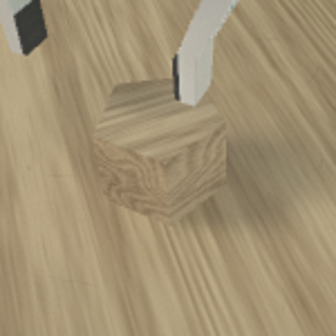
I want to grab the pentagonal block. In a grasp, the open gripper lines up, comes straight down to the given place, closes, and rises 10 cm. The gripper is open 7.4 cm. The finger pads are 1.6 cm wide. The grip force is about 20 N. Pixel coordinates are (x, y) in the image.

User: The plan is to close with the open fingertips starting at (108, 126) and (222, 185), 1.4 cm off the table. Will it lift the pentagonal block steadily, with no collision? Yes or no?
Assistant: Yes
